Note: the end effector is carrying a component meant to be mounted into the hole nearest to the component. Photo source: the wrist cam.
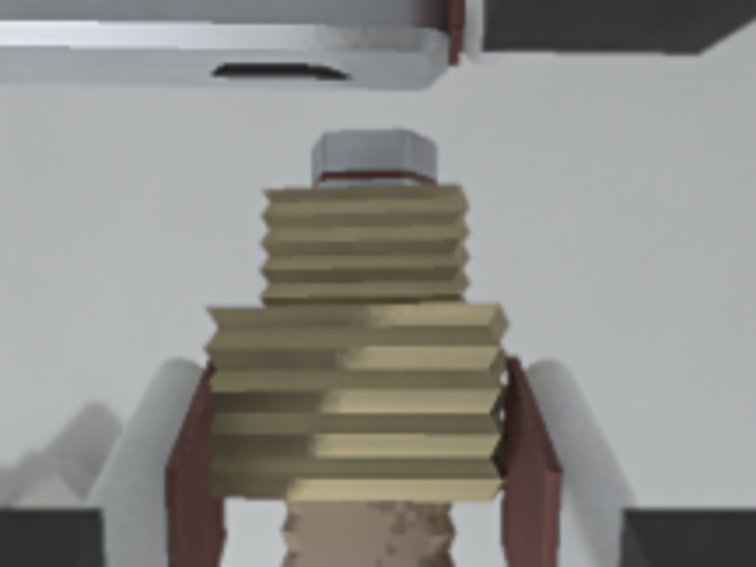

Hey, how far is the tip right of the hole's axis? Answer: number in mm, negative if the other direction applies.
+9.2
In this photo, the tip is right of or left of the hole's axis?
right
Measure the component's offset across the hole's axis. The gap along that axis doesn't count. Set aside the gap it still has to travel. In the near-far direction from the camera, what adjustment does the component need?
Move it farther from the camera.
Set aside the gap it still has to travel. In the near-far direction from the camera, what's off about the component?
It's too near the camera.
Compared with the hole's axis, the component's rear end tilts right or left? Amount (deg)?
right, 1 degree
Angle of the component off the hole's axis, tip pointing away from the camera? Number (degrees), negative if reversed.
+7
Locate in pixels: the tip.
(369, 136)
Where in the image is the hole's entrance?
(278, 71)
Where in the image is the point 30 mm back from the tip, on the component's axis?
(368, 451)
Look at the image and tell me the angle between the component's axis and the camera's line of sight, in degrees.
76 degrees
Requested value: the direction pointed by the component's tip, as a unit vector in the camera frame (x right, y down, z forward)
[0.00, -0.99, 0.15]
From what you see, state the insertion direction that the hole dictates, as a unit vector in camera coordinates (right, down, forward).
[0.02, -1.00, 0.03]
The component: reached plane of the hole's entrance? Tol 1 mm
no
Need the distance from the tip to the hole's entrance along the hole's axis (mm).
7.0 mm
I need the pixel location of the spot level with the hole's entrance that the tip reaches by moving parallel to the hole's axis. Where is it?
(371, 64)
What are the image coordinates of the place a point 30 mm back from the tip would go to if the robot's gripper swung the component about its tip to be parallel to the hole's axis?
(362, 449)
